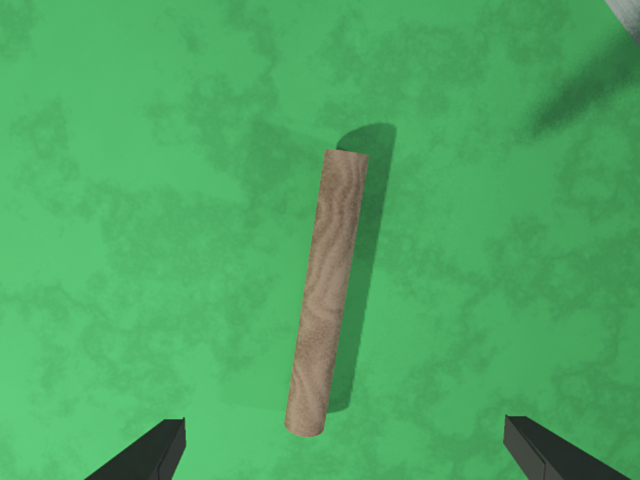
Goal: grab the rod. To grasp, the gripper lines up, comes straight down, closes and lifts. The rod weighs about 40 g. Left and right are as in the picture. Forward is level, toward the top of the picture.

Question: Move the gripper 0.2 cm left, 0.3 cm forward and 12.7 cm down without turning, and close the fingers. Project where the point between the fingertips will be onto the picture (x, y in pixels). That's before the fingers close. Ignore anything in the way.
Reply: (324, 295)

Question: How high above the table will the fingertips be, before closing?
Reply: 1.1 cm

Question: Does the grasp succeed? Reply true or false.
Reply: true

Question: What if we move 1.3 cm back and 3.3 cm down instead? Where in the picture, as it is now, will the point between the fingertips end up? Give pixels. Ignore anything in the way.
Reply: (338, 411)

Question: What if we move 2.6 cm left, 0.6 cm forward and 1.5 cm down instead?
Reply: (257, 385)
